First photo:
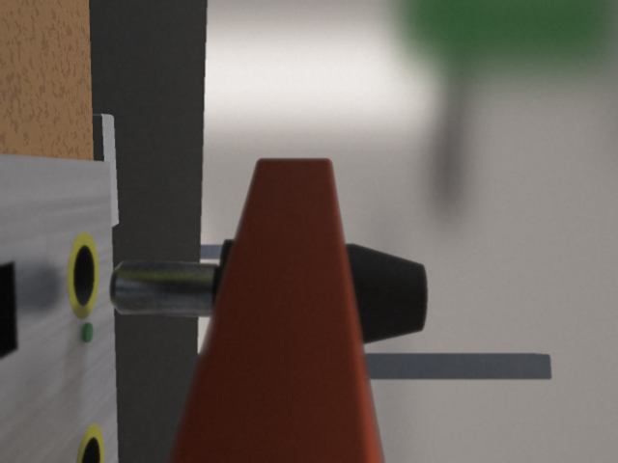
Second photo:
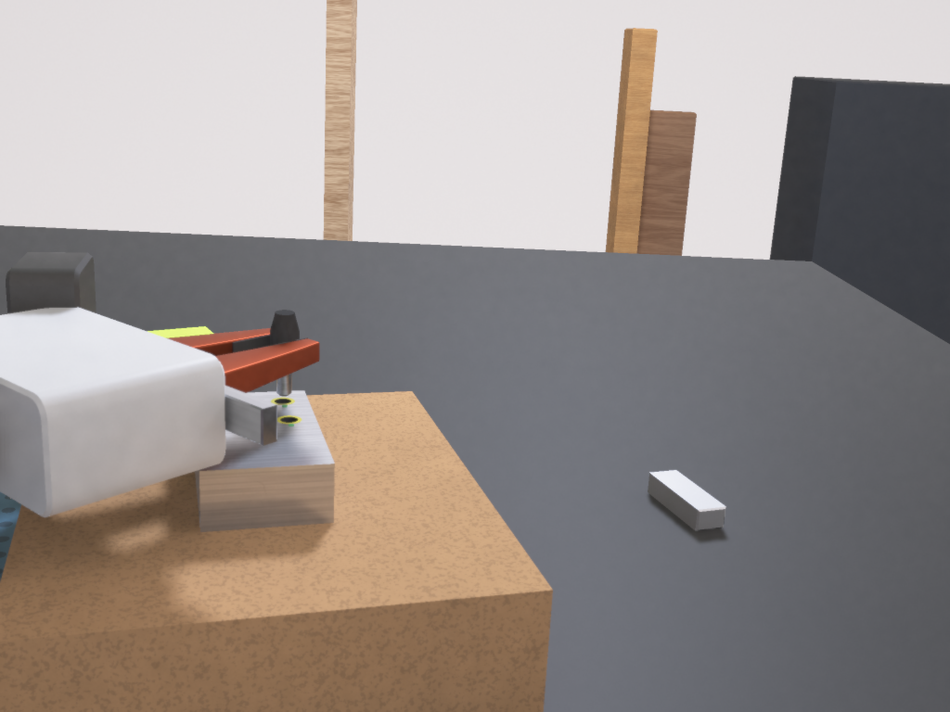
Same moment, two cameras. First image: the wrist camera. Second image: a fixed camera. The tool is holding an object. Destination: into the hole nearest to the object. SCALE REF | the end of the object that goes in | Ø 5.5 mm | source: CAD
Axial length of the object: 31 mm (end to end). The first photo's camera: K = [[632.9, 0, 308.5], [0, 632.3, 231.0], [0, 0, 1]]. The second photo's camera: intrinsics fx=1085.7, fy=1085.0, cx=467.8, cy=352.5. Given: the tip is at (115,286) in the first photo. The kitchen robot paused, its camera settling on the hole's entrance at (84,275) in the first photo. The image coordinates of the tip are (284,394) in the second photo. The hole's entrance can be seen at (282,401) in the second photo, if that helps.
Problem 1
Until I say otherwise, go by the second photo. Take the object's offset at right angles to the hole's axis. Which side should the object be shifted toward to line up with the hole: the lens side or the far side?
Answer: the far side
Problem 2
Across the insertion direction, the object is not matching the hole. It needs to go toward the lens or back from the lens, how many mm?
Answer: Back from the lens, 1.2 mm.
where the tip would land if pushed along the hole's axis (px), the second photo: (283,402)
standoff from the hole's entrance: 3.0 mm
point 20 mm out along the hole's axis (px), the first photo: (282,275)
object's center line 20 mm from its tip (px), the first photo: (312,293)
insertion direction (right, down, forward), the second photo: [-0.05, 0.96, 0.28]
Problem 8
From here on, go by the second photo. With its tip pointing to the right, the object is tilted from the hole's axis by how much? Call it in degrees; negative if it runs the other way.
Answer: -0.5
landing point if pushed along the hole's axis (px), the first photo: (85,286)
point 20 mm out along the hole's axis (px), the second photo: (282,348)
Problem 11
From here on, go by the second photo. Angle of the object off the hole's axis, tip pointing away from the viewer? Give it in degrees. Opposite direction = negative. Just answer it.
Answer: 2.0
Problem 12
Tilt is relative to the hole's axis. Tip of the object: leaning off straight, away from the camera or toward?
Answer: Away
